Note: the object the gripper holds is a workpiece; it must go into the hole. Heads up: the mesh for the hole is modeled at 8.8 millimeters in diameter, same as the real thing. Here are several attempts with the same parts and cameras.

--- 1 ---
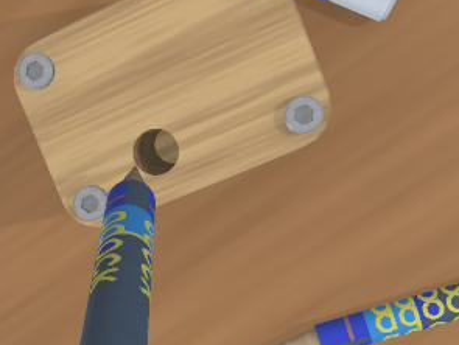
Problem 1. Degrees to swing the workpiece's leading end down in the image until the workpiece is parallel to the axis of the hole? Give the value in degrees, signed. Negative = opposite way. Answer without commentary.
+15

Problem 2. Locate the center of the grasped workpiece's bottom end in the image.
(135, 168)

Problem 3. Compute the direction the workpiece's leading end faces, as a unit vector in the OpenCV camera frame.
[0.13, -0.46, 0.88]

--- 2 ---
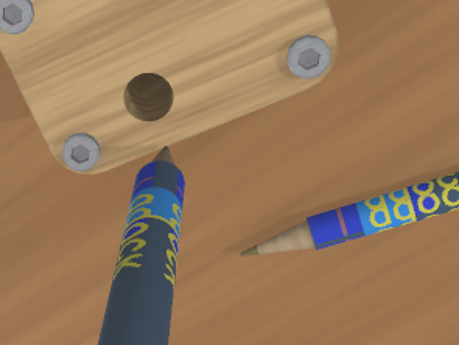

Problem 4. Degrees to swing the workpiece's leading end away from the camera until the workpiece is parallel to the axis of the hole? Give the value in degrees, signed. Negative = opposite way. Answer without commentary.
0

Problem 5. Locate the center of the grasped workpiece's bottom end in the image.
(165, 148)

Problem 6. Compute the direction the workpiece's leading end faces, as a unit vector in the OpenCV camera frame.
[0.18, -0.49, 0.86]

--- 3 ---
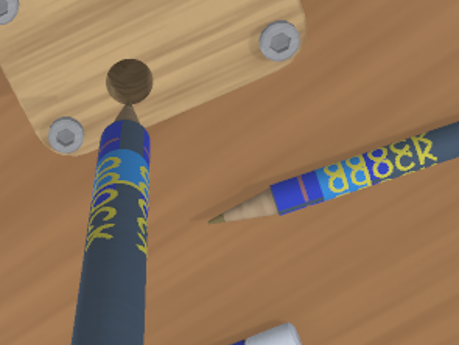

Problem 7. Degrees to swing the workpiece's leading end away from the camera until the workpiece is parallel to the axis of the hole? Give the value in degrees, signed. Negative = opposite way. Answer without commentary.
+2

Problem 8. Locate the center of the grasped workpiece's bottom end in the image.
(128, 103)

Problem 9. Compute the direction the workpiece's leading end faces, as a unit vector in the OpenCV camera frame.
[0.11, -0.55, 0.82]

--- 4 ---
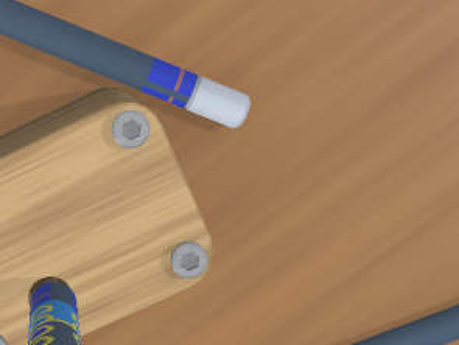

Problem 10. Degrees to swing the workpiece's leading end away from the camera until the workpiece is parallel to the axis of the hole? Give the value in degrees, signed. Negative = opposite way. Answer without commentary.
0

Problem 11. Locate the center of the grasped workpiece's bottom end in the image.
(53, 278)

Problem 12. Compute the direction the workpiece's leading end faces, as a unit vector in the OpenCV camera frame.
[0.01, -0.29, 0.96]

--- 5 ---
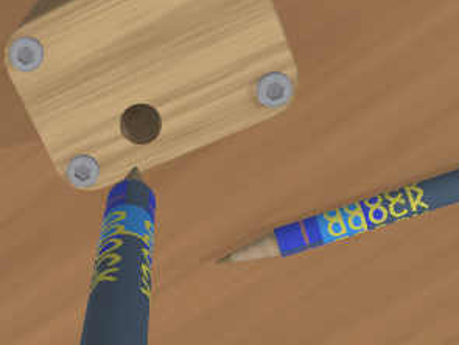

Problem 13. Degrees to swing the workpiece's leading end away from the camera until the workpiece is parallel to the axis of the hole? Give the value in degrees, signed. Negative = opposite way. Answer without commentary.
0

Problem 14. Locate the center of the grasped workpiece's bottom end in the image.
(135, 168)

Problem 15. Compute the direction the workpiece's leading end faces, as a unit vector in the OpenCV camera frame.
[0.13, -0.46, 0.88]

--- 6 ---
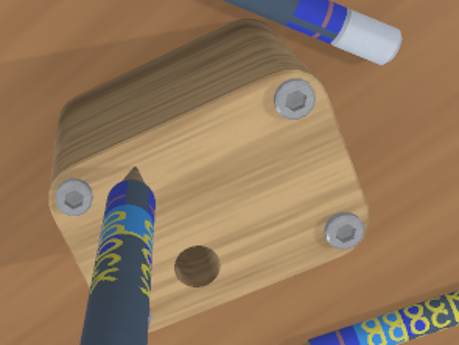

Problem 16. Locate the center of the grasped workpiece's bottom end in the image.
(135, 168)

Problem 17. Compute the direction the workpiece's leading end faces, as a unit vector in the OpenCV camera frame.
[0.13, -0.46, 0.88]
